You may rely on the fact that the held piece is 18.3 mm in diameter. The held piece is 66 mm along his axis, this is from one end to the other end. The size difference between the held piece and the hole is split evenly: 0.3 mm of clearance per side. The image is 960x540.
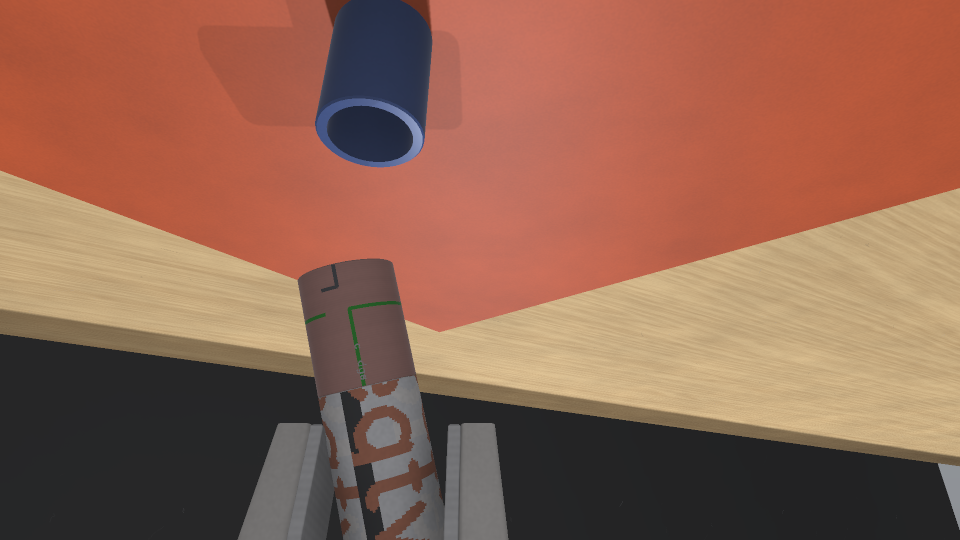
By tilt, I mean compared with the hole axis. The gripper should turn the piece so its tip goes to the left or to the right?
So the tip goes to the right.
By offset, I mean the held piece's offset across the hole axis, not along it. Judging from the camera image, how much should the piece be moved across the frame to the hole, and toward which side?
1.1 mm toward the right
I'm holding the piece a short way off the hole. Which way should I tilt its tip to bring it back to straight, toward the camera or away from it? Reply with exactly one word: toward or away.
away
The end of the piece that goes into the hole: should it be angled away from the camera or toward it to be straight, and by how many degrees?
Away from the camera, 11°
